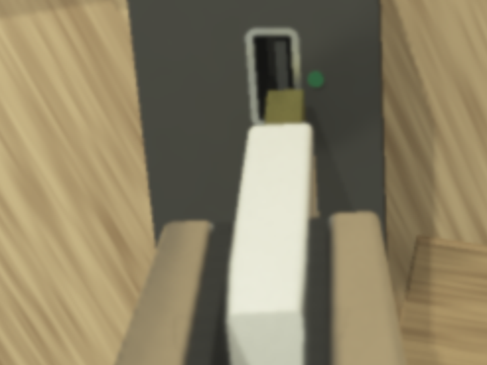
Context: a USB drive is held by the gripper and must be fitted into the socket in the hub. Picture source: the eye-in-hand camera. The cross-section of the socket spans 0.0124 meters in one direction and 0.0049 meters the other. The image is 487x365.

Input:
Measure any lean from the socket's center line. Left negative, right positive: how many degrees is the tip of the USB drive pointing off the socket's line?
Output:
-3.0°
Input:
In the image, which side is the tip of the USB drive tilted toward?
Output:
Left
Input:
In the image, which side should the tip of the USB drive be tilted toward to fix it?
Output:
Right
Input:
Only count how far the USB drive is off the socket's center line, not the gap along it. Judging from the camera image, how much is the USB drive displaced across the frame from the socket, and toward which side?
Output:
3 mm toward the right
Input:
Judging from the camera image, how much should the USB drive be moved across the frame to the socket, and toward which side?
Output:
3 mm toward the left
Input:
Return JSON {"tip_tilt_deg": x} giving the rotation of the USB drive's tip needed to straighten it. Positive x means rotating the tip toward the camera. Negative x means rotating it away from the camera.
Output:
{"tip_tilt_deg": 2.2}
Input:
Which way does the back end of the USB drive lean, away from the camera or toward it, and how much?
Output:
Toward the camera, 2.2 degrees.
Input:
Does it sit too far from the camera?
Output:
Yes.
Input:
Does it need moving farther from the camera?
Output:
No.
